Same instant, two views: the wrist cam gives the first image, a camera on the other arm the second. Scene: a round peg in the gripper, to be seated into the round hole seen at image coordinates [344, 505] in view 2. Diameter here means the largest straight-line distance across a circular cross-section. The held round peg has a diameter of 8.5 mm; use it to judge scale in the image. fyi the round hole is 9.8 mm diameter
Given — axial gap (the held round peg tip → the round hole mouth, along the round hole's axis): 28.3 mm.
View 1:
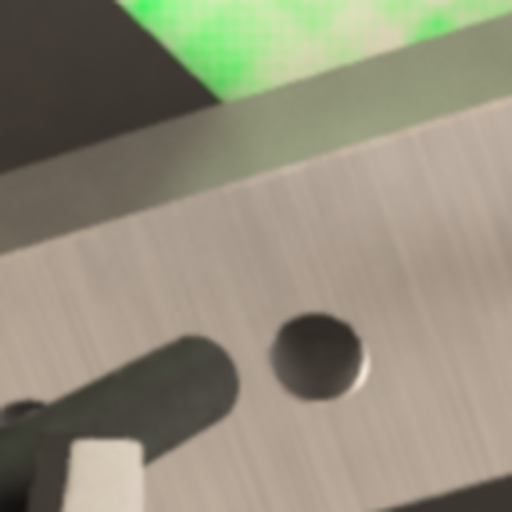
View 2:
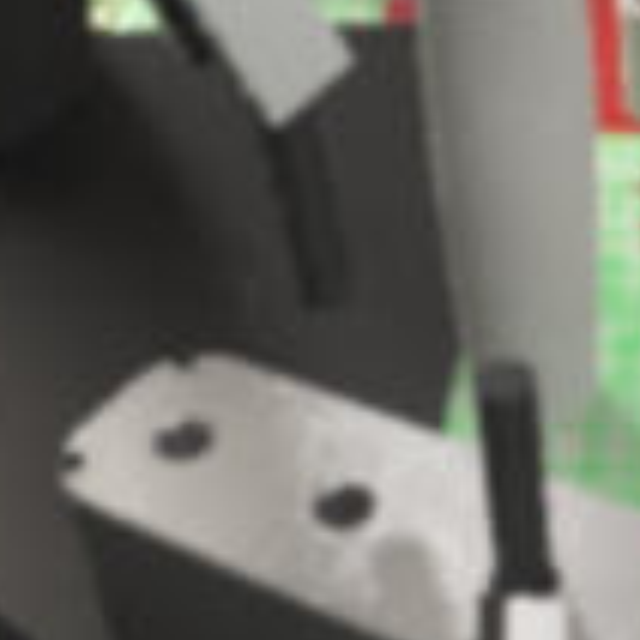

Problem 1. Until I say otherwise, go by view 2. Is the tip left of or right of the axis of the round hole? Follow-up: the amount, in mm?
Right, 3.2 mm

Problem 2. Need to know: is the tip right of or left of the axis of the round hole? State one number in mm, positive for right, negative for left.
3.2

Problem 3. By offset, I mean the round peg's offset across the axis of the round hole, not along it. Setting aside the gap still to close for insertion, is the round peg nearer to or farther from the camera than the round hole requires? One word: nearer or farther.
farther

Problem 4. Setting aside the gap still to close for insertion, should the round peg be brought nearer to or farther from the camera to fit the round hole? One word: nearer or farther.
nearer

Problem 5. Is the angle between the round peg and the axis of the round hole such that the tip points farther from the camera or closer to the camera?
Closer

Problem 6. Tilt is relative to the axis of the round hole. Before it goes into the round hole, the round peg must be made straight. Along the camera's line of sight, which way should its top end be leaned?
Toward the camera

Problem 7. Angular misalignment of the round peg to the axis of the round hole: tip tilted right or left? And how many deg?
Right, 4°

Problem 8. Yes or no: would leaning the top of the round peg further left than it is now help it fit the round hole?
no
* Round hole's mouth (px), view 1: [317, 359]
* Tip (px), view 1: [196, 380]
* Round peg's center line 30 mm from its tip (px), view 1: [26, 474]
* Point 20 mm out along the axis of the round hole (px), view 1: [307, 436]
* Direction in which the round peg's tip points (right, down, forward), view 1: [0.40, -0.17, 0.90]
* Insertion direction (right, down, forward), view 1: [0.06, -0.29, 0.95]
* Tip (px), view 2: [330, 302]
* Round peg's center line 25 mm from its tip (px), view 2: [290, 137]
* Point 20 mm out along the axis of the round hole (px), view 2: [325, 403]
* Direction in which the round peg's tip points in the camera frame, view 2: [0.20, 0.92, 0.32]
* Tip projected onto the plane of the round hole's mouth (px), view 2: [355, 448]
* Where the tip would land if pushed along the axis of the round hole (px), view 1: [224, 277]
